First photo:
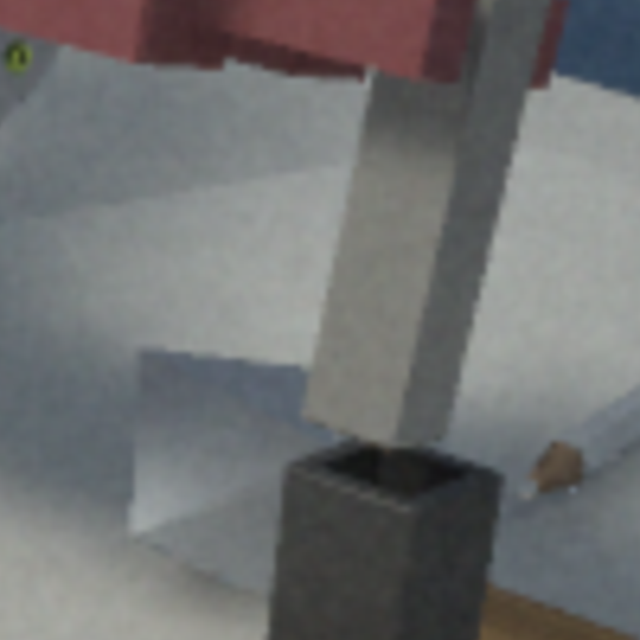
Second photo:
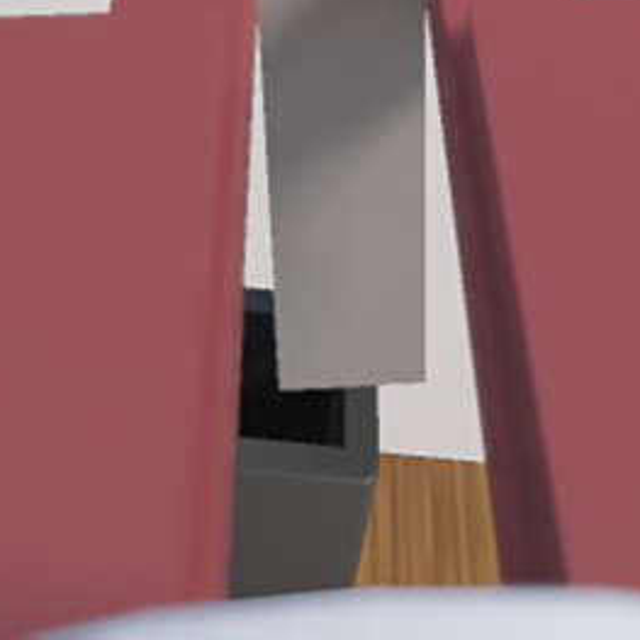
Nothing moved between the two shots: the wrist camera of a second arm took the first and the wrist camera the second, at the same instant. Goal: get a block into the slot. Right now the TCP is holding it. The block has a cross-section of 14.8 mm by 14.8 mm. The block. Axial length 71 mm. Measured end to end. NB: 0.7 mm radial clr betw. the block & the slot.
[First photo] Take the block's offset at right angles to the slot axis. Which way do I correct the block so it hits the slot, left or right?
right

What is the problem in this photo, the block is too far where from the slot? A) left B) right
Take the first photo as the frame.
A
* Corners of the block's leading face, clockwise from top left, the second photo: [289, 285], [409, 280], [418, 382], [287, 388]
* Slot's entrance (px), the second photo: [271, 373]
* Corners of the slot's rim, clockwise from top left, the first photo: [316, 465], [381, 440], [474, 472], [411, 499]
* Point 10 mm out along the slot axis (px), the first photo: [405, 400]

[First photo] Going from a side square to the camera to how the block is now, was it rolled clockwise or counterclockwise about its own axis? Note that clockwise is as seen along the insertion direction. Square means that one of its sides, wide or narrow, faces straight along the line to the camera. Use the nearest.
Clockwise

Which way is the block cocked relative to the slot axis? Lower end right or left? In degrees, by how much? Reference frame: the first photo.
Left, 5°

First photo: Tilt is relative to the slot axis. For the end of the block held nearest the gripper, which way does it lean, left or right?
right
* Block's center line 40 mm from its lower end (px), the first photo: [440, 132]
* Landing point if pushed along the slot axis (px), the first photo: [366, 481]

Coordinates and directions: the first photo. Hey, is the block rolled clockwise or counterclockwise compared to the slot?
Counterclockwise

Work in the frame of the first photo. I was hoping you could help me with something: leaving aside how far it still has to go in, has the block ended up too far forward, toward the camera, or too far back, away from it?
forward

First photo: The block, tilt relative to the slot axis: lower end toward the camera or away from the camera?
Toward

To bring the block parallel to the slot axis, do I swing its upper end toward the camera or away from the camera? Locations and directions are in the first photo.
Toward
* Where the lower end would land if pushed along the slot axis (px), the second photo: [342, 378]
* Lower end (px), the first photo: [372, 432]
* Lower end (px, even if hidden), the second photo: [351, 332]
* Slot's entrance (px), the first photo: [396, 468]
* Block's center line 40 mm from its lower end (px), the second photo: [342, 25]
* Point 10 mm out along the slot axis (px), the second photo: [282, 307]
